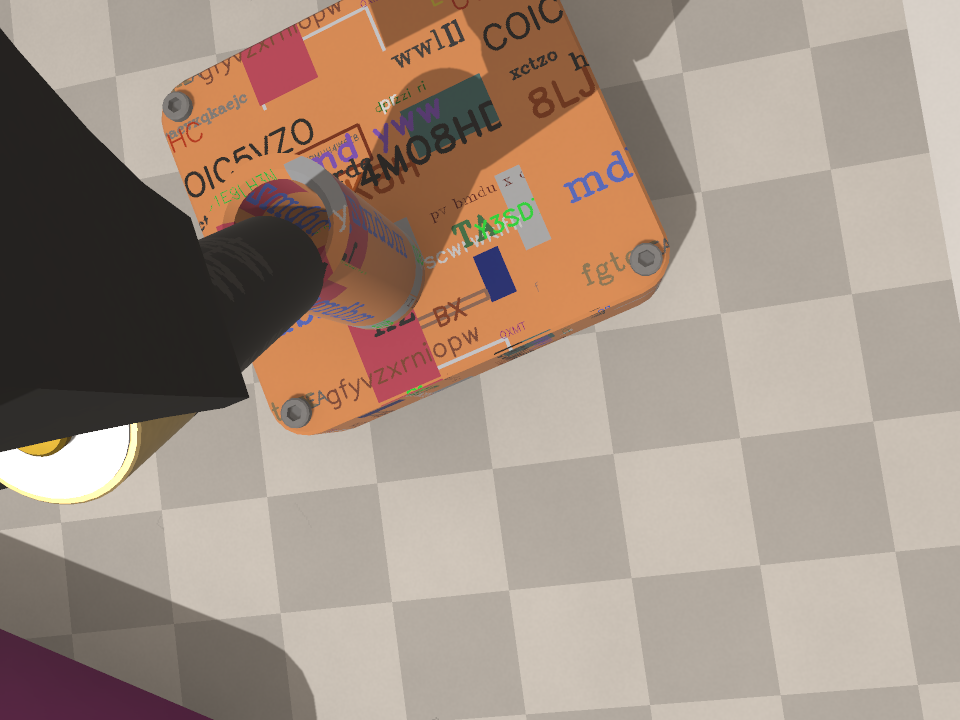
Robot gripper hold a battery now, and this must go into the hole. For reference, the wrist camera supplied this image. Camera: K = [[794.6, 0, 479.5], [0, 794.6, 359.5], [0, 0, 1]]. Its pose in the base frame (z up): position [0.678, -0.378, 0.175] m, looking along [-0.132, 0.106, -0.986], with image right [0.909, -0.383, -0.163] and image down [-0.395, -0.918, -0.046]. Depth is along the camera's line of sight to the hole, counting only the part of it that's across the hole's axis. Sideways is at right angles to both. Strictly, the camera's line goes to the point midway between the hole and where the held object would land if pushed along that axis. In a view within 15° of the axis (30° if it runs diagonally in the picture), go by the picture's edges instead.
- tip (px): (271, 269)
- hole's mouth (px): (277, 227)
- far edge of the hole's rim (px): (234, 208)
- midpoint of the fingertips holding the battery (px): (134, 348)
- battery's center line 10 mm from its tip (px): (243, 287)
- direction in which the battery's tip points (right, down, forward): [0.08, -0.32, 0.94]
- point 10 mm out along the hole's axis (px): (245, 211)
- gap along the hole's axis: 9.4 mm
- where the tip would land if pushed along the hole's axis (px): (298, 280)
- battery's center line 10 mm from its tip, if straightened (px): (235, 256)
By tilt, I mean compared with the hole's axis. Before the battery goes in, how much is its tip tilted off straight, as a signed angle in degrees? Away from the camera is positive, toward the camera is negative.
+13°
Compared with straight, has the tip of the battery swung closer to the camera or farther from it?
farther
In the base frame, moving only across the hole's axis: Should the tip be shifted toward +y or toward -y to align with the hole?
+y
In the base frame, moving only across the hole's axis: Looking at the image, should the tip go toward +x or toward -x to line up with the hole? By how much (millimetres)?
0.1 mm -x
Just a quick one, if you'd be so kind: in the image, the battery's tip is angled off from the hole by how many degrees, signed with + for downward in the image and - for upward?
-18°
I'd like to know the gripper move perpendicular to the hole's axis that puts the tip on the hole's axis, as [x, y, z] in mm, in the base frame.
[-0.1, 8.4, 0.0]
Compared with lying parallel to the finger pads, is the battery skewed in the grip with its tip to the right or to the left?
left
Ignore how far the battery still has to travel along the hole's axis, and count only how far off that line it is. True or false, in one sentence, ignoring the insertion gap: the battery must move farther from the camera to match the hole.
True, it must move farther from the camera.
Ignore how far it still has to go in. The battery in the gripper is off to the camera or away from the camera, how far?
To the camera, 6.2 mm.
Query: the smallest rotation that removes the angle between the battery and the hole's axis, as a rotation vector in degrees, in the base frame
[-21, 5, 0]
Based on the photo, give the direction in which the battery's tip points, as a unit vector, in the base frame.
[0.08, 0.36, -0.93]
